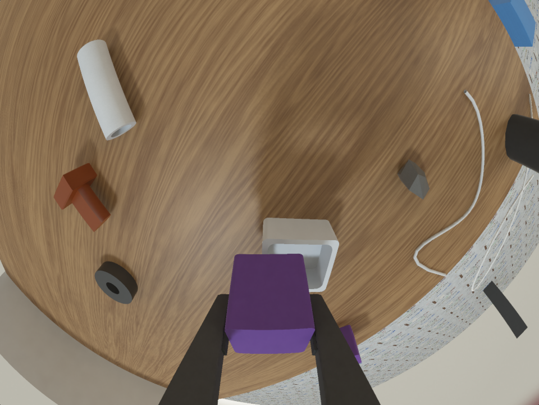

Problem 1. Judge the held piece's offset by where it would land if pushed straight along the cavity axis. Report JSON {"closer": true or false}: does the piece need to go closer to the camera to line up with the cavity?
{"closer": false}

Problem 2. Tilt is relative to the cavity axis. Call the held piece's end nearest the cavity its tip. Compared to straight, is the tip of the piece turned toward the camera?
Yes

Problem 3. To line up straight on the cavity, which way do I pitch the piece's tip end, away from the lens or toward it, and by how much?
Away from the lens, 8°

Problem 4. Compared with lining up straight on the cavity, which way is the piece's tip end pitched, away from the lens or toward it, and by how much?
Toward the lens, 8°

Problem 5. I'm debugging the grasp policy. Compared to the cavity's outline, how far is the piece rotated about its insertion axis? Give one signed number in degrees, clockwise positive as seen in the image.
-3°

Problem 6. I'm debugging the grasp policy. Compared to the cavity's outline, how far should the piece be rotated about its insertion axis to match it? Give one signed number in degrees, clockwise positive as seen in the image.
3°

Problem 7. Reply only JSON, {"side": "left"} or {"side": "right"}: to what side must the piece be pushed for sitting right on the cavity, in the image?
{"side": "right"}

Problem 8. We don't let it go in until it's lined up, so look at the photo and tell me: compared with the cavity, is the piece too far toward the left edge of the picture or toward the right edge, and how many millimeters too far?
Toward the left edge, 18.2 mm
